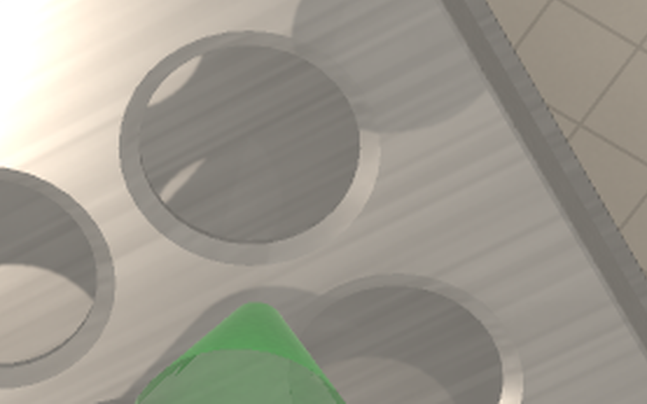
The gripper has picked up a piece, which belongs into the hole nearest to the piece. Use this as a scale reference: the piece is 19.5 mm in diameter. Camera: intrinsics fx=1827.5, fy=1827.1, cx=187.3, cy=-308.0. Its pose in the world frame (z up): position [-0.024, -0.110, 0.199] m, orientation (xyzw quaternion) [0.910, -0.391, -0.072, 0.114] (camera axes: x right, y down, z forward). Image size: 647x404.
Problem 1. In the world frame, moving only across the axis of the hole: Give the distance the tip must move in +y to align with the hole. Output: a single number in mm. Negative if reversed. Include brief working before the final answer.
Move right ≈ -1.0 mm, along [0.68, -0.73, 0.00]
Move away from the camera ≈ -5.6 mm, along [-0.73, -0.68, 0.00]
y: -1.0 × -0.73 + -5.6 × -0.68 = 4.5 mm
Final answer: 4.5

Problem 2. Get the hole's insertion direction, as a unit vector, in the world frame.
[0.00, 0.00, -1.00]

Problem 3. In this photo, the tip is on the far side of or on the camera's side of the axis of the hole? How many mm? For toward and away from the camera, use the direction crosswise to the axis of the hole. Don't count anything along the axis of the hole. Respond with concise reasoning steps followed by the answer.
Tip at (257, 325), hole at (249, 150)
Gap along the axis ≈ 21.3 mm
Pushed straight in, it lands at (258, 200)
Its miss has a component of 49.4 px away from the camera
Scale that way ≈ 8.89 px/mm
Offset = 49.4 / 8.89 = 5.6 mm
Final answer: far side, 5.6 mm

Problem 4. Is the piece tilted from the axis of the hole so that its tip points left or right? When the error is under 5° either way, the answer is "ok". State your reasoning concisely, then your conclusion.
Tip at (257, 325)
10 mm back along its center line: (249, 395)
If it were straight, that would be at (256, 396)
The difference has a component of 6.7 px left
At about 11.83 px/mm, that's 6.7 / 11.83 = 0.6 mm
Its rear end leans asin(0.6 / 10) = 3° that way, so its tip points right
Final answer: ok

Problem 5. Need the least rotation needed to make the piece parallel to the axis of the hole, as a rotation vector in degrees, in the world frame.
[3, 2, 0]

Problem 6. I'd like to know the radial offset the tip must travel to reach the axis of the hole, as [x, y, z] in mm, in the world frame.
[3.4, 4.5, 0.0]

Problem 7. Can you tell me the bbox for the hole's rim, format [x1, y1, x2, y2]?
[139, 49, 359, 248]

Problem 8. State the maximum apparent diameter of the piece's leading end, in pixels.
54 px

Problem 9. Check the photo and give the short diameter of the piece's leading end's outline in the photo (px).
47 px

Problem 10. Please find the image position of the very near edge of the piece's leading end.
(257, 302)

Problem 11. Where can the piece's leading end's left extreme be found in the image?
(230, 324)

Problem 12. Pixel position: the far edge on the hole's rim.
(247, 248)

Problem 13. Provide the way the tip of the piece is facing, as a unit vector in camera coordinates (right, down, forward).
[0.10, -0.26, 0.96]

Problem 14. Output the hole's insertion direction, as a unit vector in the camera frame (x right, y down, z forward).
[0.04, -0.26, 0.96]
